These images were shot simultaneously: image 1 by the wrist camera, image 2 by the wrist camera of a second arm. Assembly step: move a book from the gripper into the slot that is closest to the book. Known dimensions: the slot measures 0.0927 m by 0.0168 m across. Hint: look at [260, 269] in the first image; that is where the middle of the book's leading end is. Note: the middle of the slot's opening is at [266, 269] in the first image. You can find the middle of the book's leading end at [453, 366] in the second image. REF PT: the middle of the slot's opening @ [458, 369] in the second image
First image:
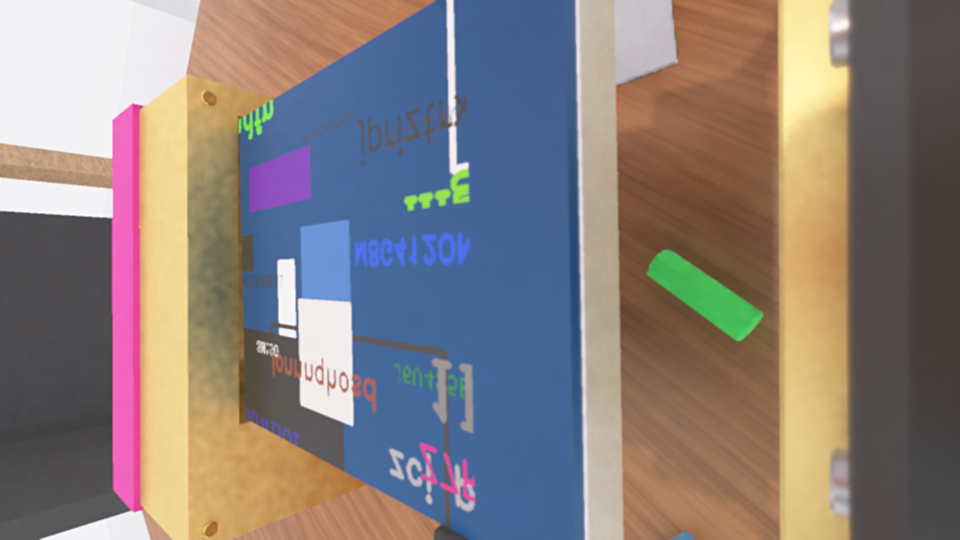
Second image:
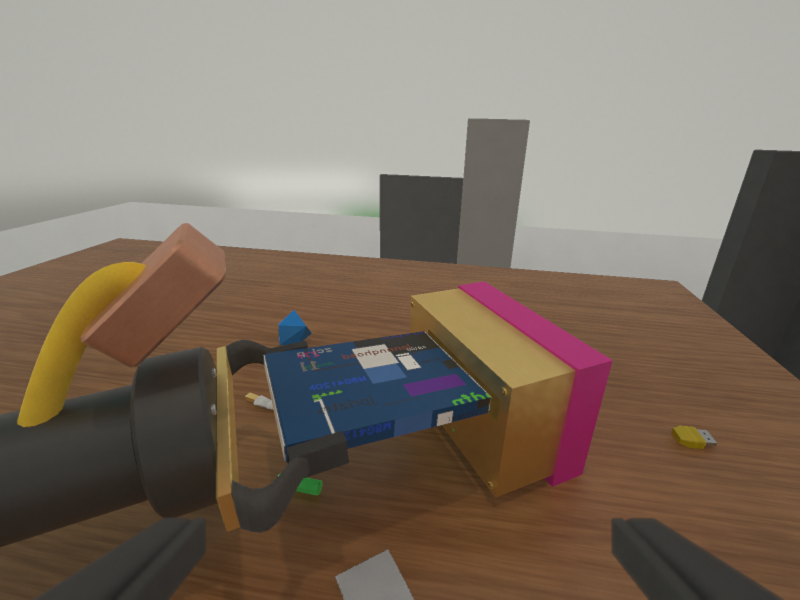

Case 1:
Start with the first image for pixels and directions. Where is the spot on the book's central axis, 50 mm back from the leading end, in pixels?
[347, 267]
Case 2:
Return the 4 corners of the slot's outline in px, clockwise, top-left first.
[237, 115], [290, 127], [292, 412], [238, 424]
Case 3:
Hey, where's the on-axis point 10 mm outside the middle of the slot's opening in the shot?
[281, 269]
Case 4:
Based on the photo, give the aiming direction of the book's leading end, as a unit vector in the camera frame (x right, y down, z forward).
[-0.72, 0.01, 0.70]
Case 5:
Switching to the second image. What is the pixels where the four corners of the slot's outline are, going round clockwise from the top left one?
[428, 328], [500, 400], [496, 423], [427, 347]
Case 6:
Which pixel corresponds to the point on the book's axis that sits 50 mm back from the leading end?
[383, 379]
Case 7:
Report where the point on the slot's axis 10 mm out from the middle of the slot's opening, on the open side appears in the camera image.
[445, 372]
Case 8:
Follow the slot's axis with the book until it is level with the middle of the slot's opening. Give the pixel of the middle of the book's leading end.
[458, 365]
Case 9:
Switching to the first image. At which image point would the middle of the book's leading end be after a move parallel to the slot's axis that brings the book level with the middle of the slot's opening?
[254, 269]
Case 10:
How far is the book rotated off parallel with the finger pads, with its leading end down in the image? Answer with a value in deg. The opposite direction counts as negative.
1
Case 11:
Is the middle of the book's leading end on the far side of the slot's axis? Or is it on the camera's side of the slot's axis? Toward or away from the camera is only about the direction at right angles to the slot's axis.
Camera's side
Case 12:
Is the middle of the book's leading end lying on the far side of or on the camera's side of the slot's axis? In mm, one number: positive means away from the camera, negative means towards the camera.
-3.7
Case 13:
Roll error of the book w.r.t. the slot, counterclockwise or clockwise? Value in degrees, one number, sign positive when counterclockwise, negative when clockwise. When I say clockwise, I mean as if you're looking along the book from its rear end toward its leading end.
1
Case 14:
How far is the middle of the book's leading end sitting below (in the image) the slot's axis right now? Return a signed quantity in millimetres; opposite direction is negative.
-0.2
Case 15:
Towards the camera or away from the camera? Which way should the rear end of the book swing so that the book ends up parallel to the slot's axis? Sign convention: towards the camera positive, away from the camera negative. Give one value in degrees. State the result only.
-3
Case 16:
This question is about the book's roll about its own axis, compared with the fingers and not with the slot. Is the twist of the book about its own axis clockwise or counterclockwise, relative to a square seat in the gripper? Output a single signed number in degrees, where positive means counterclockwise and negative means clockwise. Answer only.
0
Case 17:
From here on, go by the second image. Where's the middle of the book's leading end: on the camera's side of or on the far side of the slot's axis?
Camera's side
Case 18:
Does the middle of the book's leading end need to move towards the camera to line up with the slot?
No
